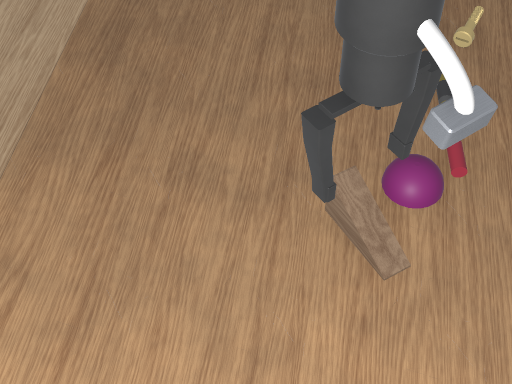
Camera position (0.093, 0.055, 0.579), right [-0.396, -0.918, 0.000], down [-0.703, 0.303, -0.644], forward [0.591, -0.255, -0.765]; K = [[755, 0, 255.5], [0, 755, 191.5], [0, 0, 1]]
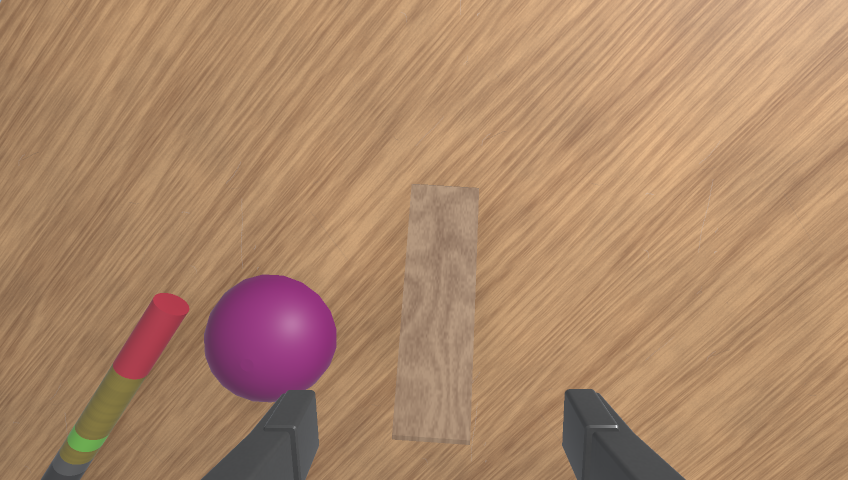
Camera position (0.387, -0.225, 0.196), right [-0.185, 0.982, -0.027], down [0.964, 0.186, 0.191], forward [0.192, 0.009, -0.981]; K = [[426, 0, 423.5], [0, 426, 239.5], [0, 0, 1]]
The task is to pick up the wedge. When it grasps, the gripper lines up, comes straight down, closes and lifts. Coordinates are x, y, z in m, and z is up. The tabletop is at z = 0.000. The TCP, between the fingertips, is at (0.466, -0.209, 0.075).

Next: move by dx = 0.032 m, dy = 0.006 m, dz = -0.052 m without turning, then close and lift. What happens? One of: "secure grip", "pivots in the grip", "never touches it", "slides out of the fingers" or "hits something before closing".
secure grip
